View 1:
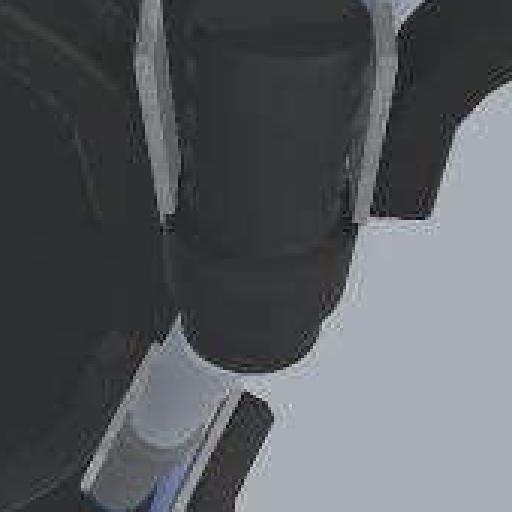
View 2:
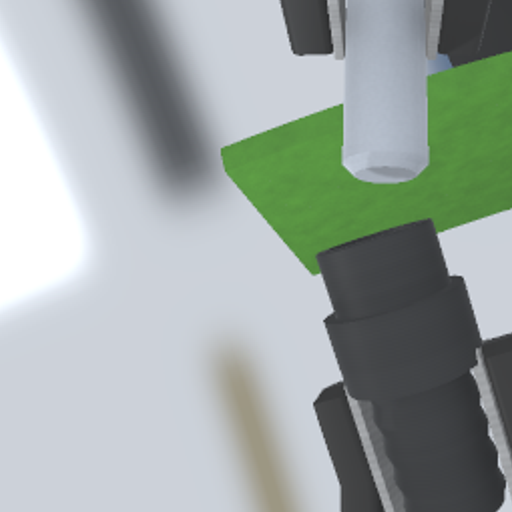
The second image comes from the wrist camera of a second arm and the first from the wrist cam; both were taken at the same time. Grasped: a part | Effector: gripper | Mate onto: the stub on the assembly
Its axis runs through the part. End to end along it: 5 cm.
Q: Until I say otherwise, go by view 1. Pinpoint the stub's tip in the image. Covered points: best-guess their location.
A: [226, 326]
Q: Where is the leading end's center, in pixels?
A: [250, 319]
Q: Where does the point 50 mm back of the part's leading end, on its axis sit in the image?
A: [282, 12]
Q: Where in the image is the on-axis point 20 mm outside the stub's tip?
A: [261, 277]
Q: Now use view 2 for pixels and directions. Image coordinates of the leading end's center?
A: [373, 235]
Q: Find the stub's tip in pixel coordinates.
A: [385, 175]
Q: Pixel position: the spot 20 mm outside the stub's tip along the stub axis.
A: [385, 295]
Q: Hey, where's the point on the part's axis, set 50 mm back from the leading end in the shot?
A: [458, 504]
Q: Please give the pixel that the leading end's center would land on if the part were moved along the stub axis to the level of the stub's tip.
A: [373, 172]
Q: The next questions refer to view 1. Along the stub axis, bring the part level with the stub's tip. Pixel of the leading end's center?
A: [232, 342]
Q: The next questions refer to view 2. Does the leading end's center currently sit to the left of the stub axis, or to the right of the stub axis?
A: left
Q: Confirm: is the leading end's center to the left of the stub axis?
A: yes
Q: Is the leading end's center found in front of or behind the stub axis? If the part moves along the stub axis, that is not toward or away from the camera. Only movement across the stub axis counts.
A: in front
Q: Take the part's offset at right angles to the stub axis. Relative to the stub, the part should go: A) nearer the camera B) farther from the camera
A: B
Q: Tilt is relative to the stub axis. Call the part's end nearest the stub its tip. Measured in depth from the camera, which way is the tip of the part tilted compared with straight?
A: Toward the camera
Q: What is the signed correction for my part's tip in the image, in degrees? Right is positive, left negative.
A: 18°
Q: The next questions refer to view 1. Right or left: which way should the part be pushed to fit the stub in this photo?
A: It should be pushed to the left.
